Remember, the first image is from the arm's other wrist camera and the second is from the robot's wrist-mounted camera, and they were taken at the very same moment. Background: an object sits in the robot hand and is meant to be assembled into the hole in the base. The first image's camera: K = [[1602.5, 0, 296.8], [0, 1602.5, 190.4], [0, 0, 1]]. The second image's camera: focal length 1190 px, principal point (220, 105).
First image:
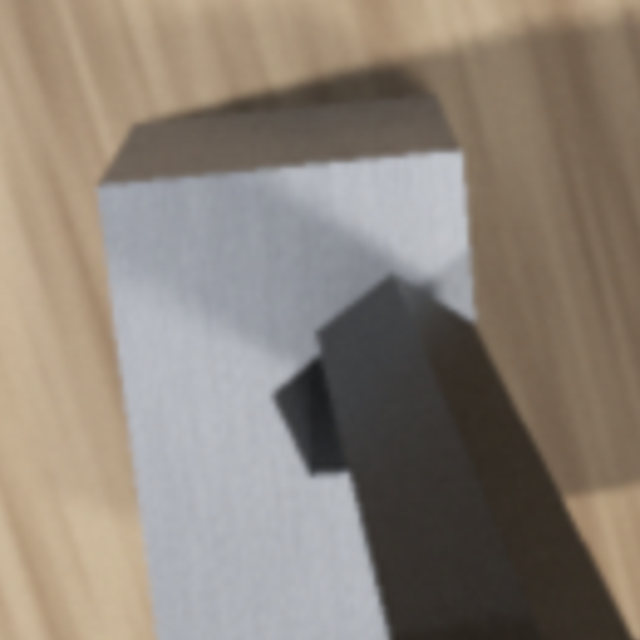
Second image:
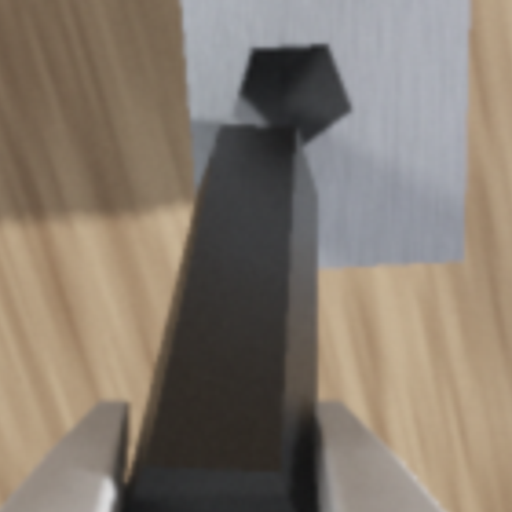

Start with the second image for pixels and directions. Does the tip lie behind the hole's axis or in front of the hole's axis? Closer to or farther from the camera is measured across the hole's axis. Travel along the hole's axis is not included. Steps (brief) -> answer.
The second image: tip at (258, 173), hole at (291, 95)
The first image: tip at (394, 350), hole at (350, 411)
Let g be the gap along the axis, d the offset away from the second image's camera, and s the offset to the right in the second image
s ≈ -7.7 mm
In the second image it looks 12.6 mm out along the axis: 0.37 g + 0.93 d + 0.05 s = 12.6
In the first image it looks -7.7 mm out along the axis: 0.36 g - 0.93 d + 0.11 s = -7.7
Solving: g = 8.4 mm, d = 10.6 mm
Final answer: behind
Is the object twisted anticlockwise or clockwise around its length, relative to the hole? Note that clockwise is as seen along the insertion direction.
clockwise
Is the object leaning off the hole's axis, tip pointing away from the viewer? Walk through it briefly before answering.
If it were straight, the object would be seen about 25° from end-on
It's seen about 22° from end-on
Its rear end leans 25 - 22 = 3° toward the viewer, so its tip points away from the viewer
Final answer: yes
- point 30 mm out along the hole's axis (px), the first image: (355, 499)
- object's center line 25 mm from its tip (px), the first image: (422, 428)
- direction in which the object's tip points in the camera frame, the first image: [-0.08, -0.28, 0.96]
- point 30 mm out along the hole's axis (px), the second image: (303, 165)
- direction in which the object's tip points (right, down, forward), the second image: [0.08, -0.32, 0.94]
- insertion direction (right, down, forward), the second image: [-0.01, -0.37, 0.93]
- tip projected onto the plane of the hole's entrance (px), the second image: (256, 154)
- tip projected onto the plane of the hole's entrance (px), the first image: (391, 331)
